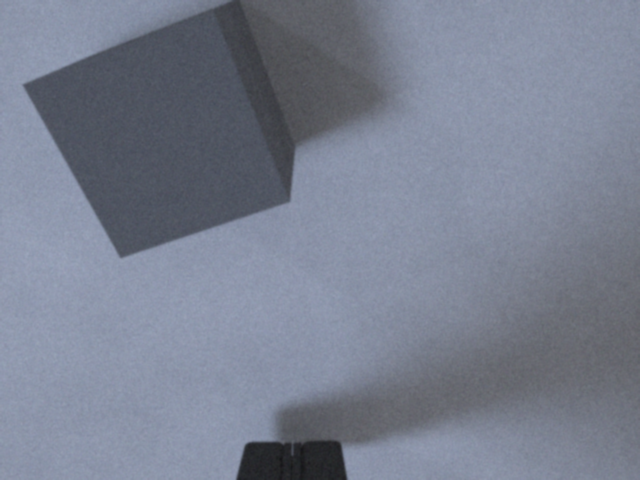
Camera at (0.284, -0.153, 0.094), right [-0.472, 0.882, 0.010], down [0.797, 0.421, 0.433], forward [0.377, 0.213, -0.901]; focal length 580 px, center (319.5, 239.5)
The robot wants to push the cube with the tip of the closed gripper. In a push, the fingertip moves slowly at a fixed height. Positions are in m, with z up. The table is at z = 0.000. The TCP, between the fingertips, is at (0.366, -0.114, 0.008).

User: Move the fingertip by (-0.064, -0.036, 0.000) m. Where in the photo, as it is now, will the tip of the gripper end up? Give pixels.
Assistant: (272, 94)

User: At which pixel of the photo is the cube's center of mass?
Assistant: (182, 121)

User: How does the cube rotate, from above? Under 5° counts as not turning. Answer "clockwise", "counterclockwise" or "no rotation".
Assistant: counterclockwise
